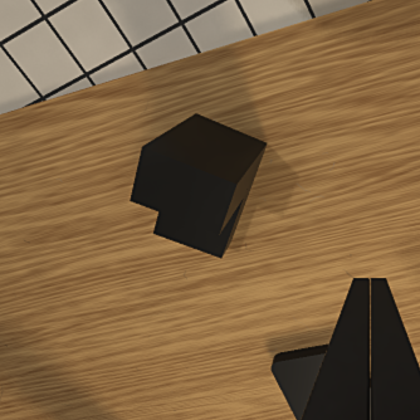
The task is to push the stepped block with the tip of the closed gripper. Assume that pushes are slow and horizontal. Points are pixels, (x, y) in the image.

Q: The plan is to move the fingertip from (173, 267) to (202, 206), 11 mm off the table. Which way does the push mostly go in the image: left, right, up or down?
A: up

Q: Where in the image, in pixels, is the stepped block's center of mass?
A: (205, 183)

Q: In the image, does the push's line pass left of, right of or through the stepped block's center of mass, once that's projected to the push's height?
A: Through it

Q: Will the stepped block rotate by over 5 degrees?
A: No.
